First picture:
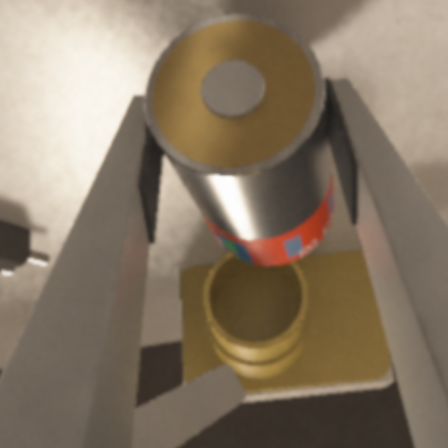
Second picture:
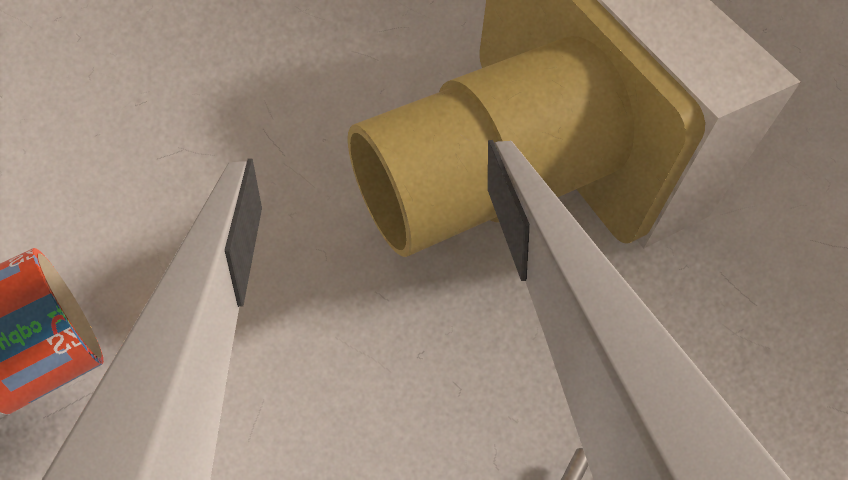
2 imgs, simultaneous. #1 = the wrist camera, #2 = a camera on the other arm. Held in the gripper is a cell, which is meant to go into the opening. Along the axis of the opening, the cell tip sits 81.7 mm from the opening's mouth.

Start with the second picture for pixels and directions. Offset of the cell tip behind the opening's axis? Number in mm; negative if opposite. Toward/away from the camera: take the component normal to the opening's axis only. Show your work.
The second picture: tip at x=70, y=305, opening at x=377, y=192
The first picture: tip at x=270, y=203, opening at x=255, y=294
Let g be the gap along the axis, d the offset away from the second picture's camera, and s the offset downward in the second picture
s ≈ -2.7 mm
In the second picture it looks 81.0 mm out along the axis: 0.97 g + 0.24 d = 81.0
In the first picture it looks 22.7 mm out along the axis: 0.23 g + 0.79 d + 0.56 s = 22.7
Solving: g = 81.8 mm, d = 6.8 mm
Answer: 6.8
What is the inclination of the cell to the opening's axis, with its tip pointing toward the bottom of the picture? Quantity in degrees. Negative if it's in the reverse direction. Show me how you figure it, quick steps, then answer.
Tip at x=70, y=305
10 mm back along its center line: x=30, y=326
If it were straight, that would be at x=28, y=322
The difference has a component of 3.6 px toward the bottom of the picture
At about 4.13 px/mm, that's 3.6 / 4.13 = 0.9 mm
Its rear end leans asin(0.9 / 10) = 5° that way, so its tip points toward the top of the picture
Answer: -5
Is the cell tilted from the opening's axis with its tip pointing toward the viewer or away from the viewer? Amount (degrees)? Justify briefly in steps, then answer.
If it were straight, the cell would be seen about 101° from end-on
It's seen about 97° from end-on
Its rear end leans 101 - 97 = 4° toward the viewer, so its tip points away from the viewer
Answer: Away, 4°
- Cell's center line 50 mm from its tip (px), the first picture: x=242, y=117
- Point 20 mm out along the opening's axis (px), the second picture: x=308, y=220
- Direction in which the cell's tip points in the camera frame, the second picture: [0.82, -0.47, 0.32]
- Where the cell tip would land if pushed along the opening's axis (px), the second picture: x=367, y=185
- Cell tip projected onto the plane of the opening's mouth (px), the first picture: x=271, y=281
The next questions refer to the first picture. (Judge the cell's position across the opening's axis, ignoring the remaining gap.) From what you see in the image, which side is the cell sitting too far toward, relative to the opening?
The right
